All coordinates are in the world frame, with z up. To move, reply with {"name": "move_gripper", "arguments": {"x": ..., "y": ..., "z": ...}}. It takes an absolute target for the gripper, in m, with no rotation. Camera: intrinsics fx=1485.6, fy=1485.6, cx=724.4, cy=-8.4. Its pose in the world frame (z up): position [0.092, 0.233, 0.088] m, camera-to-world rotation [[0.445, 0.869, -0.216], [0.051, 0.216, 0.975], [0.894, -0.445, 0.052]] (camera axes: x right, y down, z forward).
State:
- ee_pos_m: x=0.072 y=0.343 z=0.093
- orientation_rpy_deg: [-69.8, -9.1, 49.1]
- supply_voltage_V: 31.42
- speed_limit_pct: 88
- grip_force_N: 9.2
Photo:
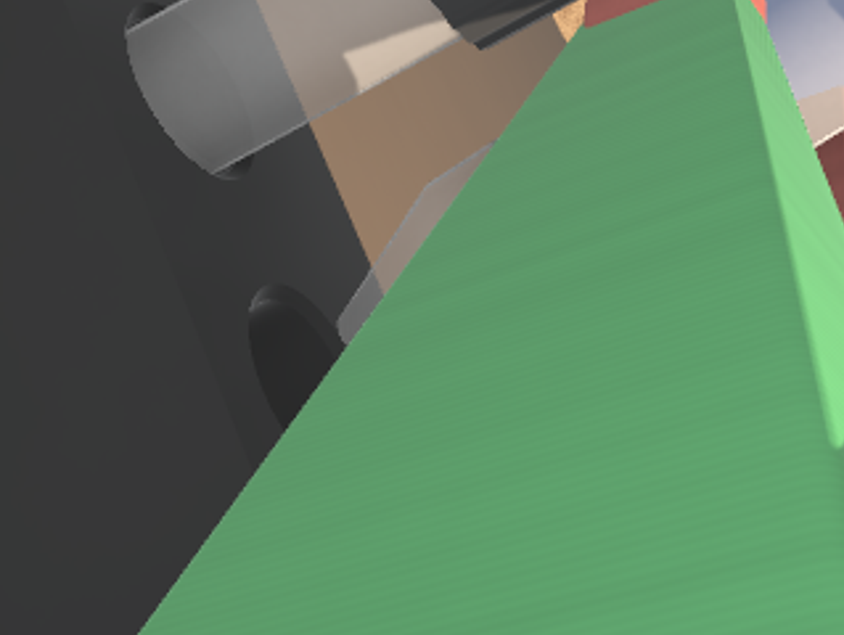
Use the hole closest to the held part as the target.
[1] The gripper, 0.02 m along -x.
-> {"name": "move_gripper", "arguments": {"x": 0.052, "y": 0.343, "z": 0.093}}
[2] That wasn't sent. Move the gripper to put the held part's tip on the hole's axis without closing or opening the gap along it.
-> {"name": "move_gripper", "arguments": {"x": 0.074, "y": 0.342, "z": 0.093}}
